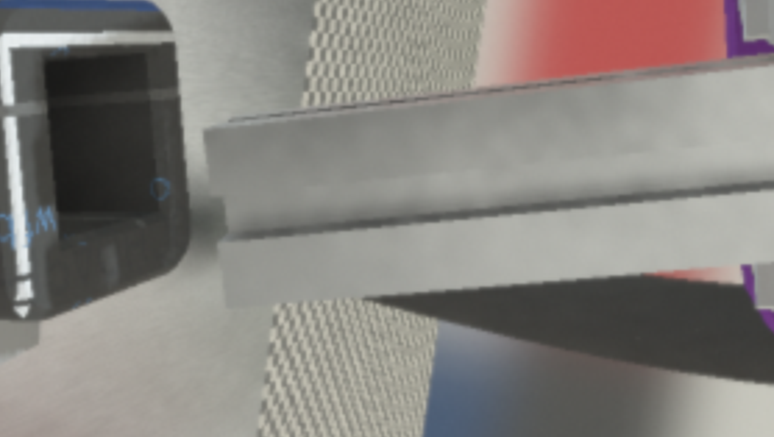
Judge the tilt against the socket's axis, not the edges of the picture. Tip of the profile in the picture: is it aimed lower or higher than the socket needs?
lower

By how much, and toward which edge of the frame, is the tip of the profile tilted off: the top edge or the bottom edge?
4° toward the bottom edge

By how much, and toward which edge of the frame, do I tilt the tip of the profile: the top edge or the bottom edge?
4° toward the top edge

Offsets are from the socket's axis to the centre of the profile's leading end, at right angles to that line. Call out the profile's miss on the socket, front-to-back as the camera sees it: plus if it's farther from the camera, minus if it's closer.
+0.8 mm

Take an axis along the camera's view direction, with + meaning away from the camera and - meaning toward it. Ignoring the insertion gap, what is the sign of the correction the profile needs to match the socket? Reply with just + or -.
-

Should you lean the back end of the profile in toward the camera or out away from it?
toward

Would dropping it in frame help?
No

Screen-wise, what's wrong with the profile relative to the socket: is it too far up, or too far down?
It's too far down on the screen.
